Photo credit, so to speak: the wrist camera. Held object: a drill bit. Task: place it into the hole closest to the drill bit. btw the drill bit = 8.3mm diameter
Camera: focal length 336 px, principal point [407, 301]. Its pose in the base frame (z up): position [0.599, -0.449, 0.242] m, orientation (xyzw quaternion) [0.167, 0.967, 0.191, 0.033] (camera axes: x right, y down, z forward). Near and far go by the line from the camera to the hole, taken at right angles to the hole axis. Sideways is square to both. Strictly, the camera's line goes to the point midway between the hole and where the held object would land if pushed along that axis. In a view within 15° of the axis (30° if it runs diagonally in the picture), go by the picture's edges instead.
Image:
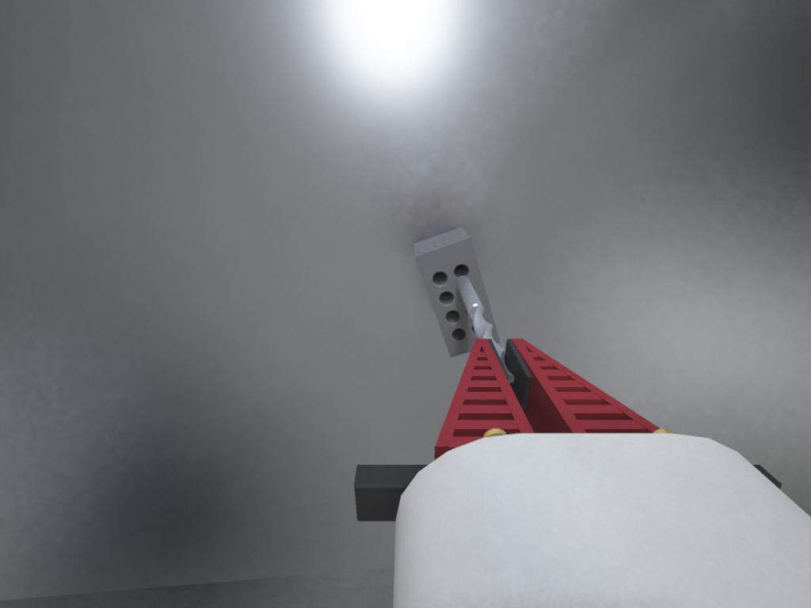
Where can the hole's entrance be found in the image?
[461, 271]
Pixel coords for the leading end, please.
[462, 281]
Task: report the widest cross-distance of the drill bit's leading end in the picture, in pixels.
11 px
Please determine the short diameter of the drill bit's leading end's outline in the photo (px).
10 px
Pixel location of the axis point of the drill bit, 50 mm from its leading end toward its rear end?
[478, 315]
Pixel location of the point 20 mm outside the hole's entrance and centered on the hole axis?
[466, 282]
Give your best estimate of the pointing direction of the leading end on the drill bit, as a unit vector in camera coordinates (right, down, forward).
[0.00, -0.40, 0.92]
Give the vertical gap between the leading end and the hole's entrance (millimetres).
5.1 mm
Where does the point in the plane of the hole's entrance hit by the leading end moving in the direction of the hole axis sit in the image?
[461, 278]
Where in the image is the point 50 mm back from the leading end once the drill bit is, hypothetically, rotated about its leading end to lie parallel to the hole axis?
[478, 314]
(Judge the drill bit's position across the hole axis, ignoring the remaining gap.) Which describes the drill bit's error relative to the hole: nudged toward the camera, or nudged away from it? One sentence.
It's nudged away from the camera.
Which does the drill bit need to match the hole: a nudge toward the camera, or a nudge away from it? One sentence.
It needs a nudge toward the camera.
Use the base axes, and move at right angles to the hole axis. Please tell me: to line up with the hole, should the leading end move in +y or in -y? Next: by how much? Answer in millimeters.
-y, 4.4 mm
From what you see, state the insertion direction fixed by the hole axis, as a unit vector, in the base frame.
[0.00, 0.00, -1.00]
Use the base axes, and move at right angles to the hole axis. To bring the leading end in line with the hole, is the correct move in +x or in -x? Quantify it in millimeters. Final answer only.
-x, 1.3 mm
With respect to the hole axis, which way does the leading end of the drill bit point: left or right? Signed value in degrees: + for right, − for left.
1
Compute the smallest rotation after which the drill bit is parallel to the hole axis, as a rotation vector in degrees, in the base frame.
[1, 0, 0]
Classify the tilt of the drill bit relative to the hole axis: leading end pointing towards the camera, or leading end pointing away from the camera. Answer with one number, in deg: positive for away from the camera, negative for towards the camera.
-1
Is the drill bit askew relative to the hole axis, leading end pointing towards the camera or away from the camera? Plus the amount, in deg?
Towards, 1 deg
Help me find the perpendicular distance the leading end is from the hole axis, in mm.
4.6 mm
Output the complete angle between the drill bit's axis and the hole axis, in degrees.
1 deg
